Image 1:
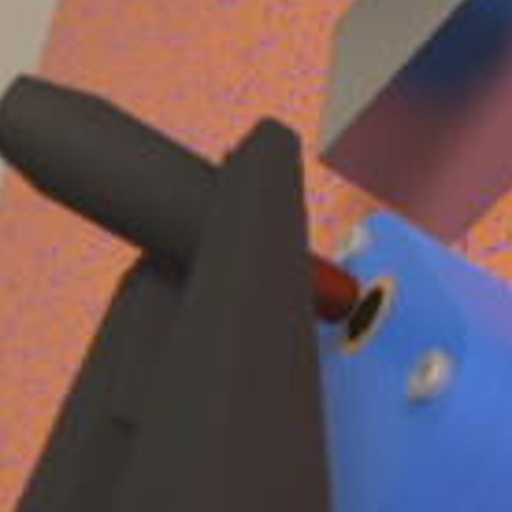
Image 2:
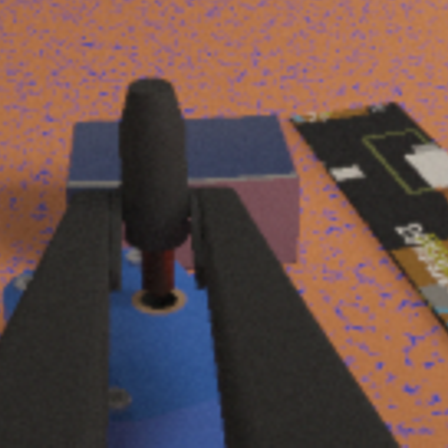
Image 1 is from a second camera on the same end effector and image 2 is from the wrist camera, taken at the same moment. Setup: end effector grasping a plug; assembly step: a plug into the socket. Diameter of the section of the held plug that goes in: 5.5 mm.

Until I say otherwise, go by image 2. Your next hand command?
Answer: It's lined up and straight, so slide it straight in.
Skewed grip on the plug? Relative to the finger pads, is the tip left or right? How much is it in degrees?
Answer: 0°
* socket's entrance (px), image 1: [365, 314]
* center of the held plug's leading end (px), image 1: [348, 304]
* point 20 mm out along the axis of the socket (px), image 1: [191, 214]
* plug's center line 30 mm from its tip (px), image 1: [79, 150]
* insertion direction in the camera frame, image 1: [0.78, 0.51, 0.35]
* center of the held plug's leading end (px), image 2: [158, 290]
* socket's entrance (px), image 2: [159, 299]
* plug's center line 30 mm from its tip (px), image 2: [152, 132]
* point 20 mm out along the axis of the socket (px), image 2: [154, 199]
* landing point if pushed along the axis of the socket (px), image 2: [159, 299]
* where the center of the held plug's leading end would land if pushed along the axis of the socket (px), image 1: [365, 314]
